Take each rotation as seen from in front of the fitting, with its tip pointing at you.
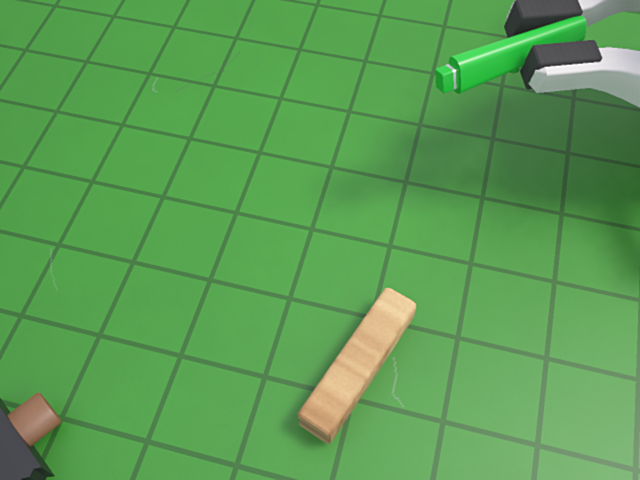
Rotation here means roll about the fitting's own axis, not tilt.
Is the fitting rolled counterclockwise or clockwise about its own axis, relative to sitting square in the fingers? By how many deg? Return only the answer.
counterclockwise, 24°

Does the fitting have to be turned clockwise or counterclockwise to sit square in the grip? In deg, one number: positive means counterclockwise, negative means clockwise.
-24

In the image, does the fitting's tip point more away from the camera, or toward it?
toward
